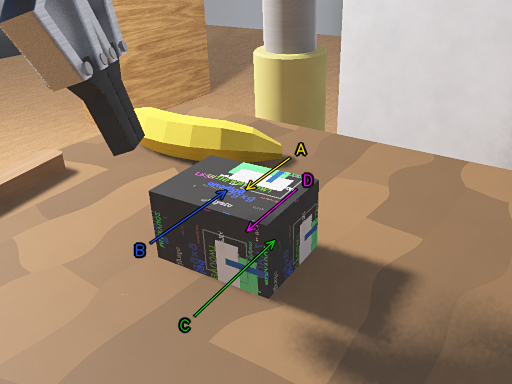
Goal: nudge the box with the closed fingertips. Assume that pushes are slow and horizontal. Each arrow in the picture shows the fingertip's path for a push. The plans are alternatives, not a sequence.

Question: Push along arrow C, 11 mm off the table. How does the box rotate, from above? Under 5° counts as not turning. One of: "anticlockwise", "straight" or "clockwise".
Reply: anticlockwise

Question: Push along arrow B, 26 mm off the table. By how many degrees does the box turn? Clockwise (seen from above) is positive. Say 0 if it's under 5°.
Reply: 48
